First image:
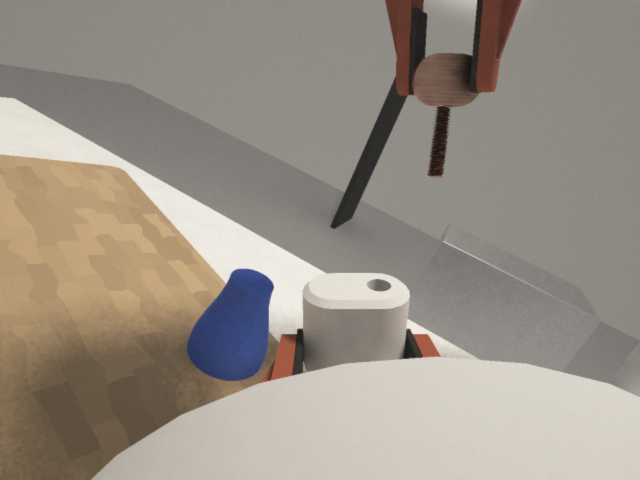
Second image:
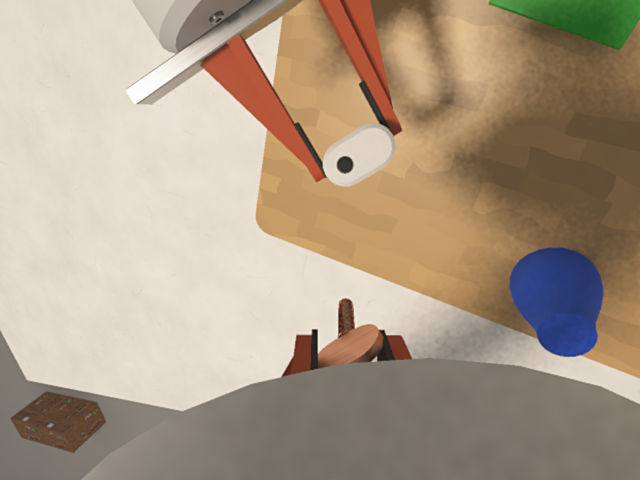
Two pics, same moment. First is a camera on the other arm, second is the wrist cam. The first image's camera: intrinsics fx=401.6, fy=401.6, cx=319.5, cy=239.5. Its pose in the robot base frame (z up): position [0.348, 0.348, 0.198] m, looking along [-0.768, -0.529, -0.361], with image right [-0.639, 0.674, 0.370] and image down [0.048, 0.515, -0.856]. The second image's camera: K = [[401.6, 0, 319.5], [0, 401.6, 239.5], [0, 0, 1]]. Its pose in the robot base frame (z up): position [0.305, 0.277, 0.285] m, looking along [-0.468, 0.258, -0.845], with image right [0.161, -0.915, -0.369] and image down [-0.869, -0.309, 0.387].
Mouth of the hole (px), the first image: (378, 285)
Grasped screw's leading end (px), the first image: (435, 176)
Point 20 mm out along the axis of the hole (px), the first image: (384, 206)
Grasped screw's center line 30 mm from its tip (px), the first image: (448, 71)
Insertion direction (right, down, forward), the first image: [0.00, 0.91, 0.40]
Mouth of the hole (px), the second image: (345, 164)
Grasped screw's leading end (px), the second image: (345, 304)
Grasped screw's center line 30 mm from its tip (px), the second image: (347, 359)
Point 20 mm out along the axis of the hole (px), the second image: (344, 166)
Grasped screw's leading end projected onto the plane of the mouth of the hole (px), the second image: (345, 287)
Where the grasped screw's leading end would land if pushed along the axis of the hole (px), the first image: (429, 226)

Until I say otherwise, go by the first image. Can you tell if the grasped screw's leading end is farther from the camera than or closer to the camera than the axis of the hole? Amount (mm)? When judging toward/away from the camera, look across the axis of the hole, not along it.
Farther, 41 mm

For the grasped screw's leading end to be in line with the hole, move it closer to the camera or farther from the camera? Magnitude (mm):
Closer, 41 mm

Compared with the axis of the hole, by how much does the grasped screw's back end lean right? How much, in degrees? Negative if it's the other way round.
1

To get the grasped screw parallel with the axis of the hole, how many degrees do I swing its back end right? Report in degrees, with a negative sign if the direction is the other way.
-1

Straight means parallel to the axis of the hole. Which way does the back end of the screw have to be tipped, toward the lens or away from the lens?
Toward the lens

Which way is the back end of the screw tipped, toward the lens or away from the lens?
Away from the lens
